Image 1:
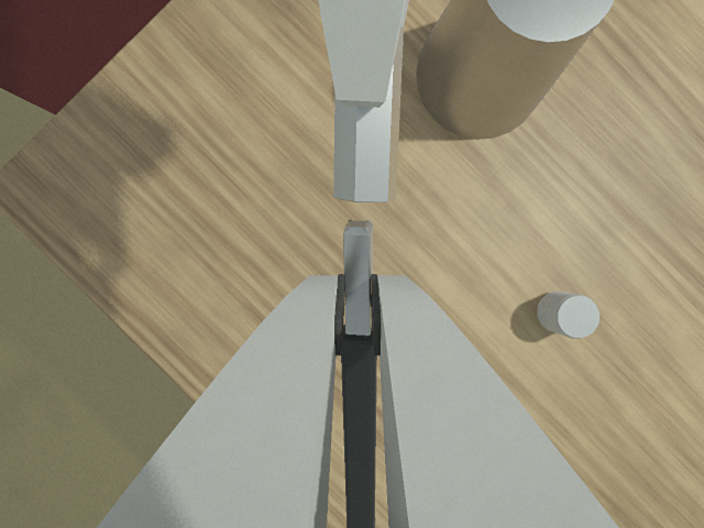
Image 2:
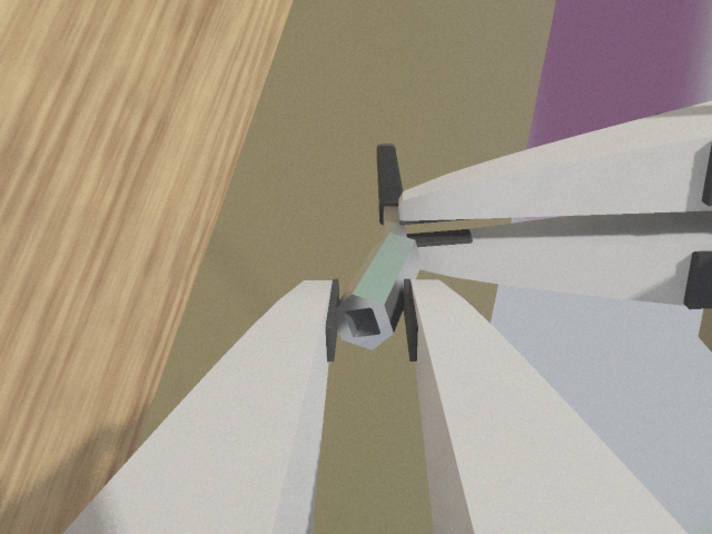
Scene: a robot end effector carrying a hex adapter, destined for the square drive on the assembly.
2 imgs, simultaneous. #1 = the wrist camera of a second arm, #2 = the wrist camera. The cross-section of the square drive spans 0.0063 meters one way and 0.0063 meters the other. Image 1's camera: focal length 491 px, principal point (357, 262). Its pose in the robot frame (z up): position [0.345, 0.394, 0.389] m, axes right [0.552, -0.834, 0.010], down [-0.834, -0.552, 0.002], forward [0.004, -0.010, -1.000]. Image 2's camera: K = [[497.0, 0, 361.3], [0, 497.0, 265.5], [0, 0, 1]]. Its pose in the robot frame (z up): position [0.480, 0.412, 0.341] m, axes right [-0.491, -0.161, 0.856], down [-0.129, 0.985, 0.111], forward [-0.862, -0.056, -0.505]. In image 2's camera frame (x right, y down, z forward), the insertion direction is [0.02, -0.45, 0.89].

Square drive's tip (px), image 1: (358, 223)
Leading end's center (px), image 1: (365, 199)
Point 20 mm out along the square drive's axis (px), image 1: (357, 136)
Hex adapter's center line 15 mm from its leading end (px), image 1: (367, 129)
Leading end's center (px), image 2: (397, 255)
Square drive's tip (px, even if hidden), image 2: (396, 251)
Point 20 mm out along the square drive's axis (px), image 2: (400, 284)
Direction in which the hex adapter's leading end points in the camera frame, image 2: [0.28, -0.43, 0.86]
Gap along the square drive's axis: 6.1 mm
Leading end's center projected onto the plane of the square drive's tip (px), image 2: (396, 246)
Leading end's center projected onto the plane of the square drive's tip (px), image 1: (365, 224)
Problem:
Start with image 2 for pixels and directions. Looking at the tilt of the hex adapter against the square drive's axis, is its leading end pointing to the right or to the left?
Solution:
Right
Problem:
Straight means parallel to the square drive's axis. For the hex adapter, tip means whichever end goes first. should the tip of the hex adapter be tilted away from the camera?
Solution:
no
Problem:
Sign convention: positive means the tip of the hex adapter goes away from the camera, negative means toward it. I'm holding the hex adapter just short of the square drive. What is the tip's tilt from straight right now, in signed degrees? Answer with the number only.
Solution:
2
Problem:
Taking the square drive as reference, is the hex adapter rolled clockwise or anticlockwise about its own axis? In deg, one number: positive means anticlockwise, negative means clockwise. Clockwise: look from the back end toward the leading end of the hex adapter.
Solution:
18
